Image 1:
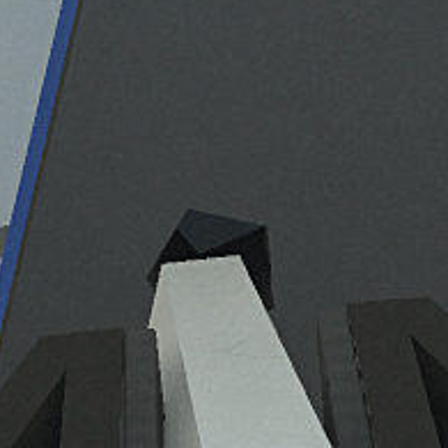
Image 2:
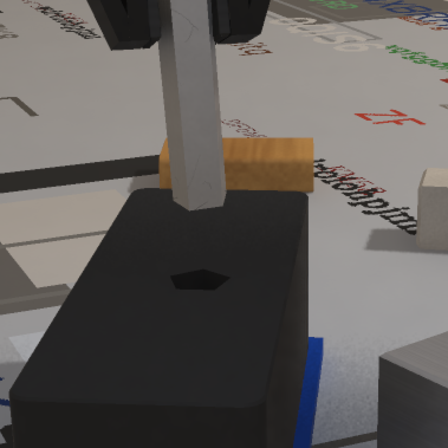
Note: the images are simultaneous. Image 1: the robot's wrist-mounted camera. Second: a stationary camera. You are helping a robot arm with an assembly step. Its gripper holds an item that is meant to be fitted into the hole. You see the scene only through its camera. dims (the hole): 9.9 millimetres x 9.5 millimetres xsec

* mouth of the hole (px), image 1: [214, 272]
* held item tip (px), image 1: [205, 314]
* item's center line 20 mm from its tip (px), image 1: [227, 385]
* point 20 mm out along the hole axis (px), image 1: [217, 355]
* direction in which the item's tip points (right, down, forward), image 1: [-0.09, 0.11, 0.99]
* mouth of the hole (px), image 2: [199, 280]
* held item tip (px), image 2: [201, 199]
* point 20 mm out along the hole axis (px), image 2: [195, 158]
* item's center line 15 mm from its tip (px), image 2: [193, 107]
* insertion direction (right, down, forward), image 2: [0.00, 0.92, 0.40]
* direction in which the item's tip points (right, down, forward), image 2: [0.04, 0.87, 0.48]
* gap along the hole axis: 13.6 mm
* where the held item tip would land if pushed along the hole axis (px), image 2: [204, 281]
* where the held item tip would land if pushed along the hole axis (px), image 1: [205, 261]
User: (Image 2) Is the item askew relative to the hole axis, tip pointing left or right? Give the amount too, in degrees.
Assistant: 2.9° right
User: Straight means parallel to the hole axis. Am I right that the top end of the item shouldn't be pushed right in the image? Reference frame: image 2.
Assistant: No
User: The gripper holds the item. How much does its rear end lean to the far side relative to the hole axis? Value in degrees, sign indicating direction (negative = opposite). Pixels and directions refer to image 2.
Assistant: -5.2
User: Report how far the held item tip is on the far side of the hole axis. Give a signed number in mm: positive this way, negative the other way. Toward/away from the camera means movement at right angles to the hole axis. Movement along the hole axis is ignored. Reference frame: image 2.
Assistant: -0.7
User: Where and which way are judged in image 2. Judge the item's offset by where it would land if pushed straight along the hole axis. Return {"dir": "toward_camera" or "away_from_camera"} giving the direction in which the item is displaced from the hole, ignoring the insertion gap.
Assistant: {"dir": "toward_camera"}
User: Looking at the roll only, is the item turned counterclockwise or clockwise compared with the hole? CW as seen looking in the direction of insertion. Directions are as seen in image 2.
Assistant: counterclockwise
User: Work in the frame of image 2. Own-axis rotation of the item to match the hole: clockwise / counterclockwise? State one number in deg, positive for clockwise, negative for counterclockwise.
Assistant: 18.5
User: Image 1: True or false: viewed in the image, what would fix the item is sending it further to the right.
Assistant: True
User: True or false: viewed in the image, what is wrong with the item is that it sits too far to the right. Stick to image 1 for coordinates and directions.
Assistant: False
